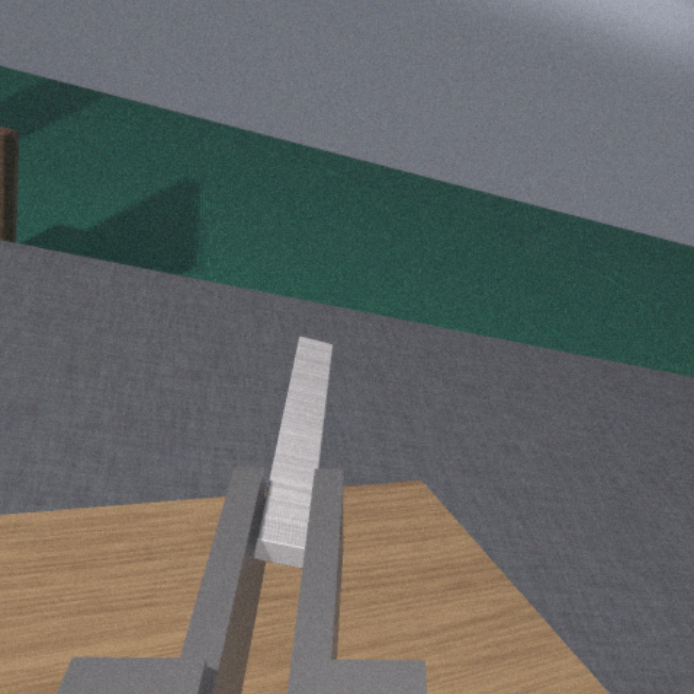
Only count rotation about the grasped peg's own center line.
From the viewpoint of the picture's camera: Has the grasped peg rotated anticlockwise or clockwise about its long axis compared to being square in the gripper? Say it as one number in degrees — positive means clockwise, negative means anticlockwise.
12.6
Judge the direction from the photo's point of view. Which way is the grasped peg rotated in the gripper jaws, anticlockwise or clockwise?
Clockwise
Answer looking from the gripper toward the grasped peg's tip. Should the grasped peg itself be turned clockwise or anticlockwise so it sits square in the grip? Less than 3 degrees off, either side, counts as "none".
Anticlockwise
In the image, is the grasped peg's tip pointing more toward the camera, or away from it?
Away
